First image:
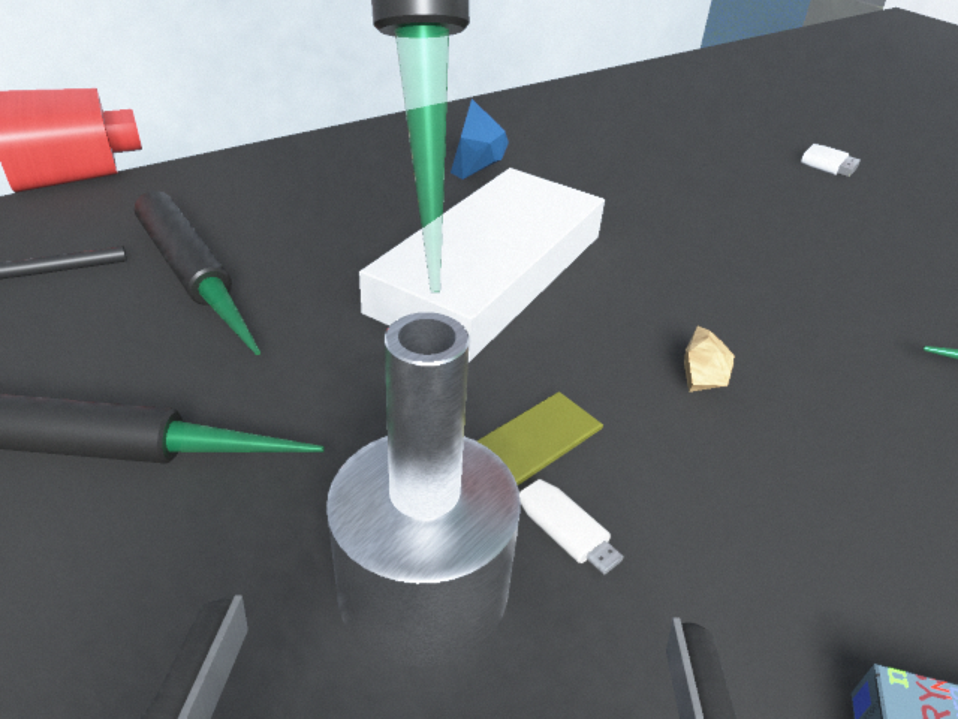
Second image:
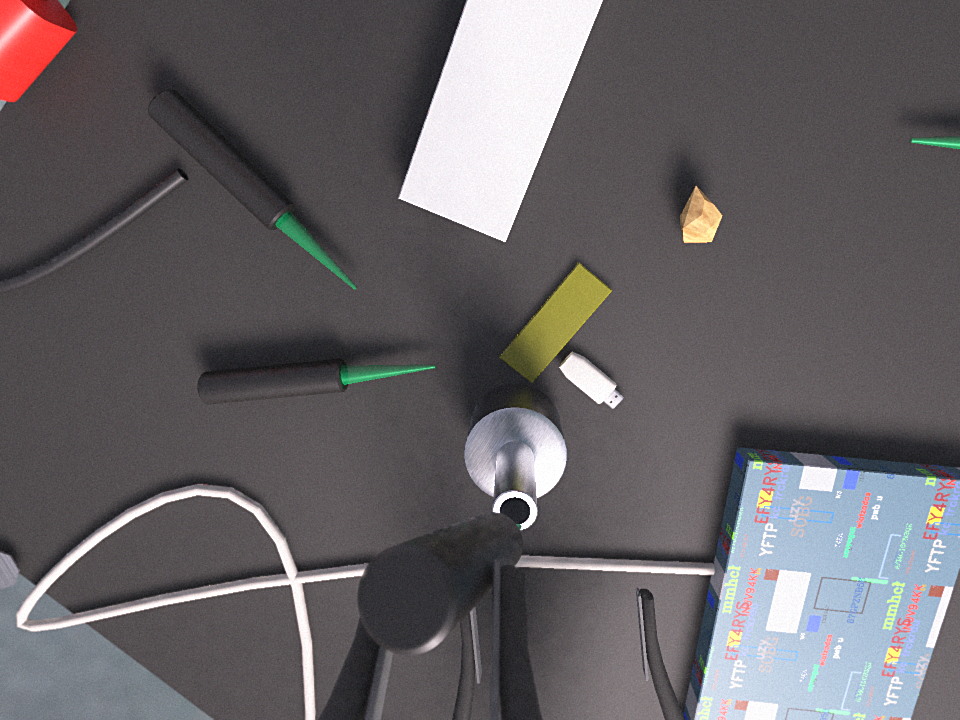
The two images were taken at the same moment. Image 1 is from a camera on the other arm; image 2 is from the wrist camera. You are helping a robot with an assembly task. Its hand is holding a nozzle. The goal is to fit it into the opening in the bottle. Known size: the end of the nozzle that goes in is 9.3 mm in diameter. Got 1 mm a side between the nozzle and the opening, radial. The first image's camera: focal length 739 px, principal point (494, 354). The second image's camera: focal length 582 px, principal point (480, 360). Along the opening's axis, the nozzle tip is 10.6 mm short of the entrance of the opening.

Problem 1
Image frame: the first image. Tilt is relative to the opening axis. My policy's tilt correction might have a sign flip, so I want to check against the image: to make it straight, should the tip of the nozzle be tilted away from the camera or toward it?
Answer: The tip should be tilted away from the camera.

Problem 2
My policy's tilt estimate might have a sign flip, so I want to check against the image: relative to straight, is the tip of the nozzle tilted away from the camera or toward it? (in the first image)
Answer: The tip is tilted toward the camera.

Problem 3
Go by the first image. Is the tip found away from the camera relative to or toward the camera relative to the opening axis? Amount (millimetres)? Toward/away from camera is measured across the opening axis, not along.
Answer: toward, 0.2 mm

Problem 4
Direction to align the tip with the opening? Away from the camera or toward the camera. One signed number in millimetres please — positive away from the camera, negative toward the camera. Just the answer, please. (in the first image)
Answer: 0.2

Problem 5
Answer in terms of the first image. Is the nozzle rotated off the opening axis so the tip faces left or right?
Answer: right

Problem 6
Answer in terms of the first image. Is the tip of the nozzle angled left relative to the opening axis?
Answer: no

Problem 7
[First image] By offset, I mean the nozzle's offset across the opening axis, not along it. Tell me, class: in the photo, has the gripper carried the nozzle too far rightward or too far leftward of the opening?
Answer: It has carried it too far rightward.

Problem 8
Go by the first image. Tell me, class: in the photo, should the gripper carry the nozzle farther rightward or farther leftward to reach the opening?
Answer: It should carry it farther leftward.
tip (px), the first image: (435, 292)
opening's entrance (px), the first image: (427, 336)
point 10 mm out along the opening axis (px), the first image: (427, 293)
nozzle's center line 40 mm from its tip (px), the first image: (423, 61)
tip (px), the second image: (519, 526)
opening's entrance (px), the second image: (515, 511)
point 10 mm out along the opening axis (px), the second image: (514, 525)
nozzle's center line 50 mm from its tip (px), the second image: (489, 545)
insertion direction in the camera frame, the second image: [0.06, -0.25, 0.97]
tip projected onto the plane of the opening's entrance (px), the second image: (518, 511)
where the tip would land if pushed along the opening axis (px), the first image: (434, 337)
